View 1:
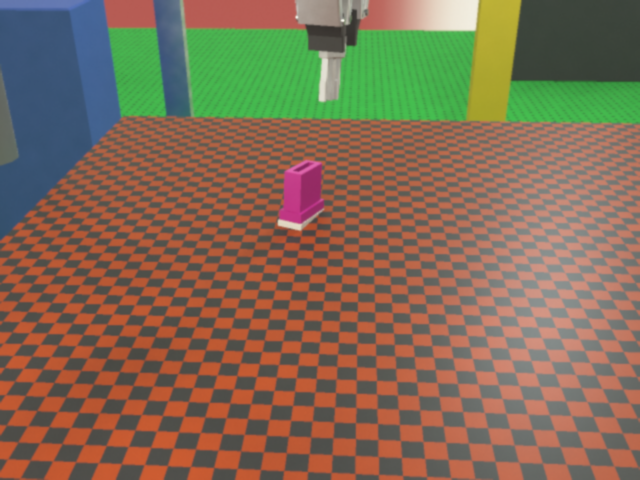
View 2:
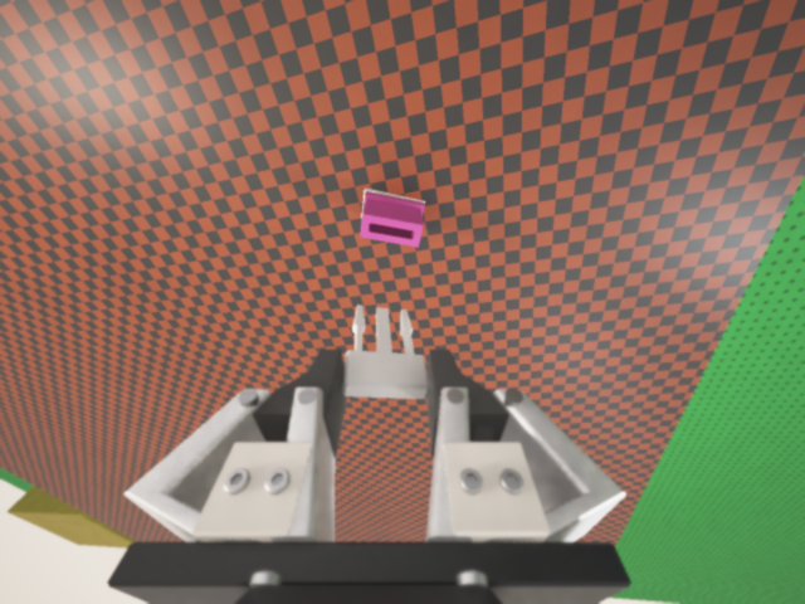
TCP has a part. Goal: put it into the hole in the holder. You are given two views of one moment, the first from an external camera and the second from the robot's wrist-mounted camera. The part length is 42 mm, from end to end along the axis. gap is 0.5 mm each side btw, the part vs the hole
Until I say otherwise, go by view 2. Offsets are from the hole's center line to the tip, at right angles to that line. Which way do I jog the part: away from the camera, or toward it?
toward

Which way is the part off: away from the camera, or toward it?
away

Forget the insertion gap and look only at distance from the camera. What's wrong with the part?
Too far from the camera.

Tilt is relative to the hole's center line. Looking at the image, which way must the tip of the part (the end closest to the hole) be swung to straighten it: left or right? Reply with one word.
right

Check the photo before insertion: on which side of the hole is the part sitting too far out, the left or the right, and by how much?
The left, 1.3 mm

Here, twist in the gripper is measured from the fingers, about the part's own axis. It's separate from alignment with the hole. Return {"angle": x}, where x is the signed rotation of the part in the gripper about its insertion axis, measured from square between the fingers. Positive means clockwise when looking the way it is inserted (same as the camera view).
{"angle": 11}
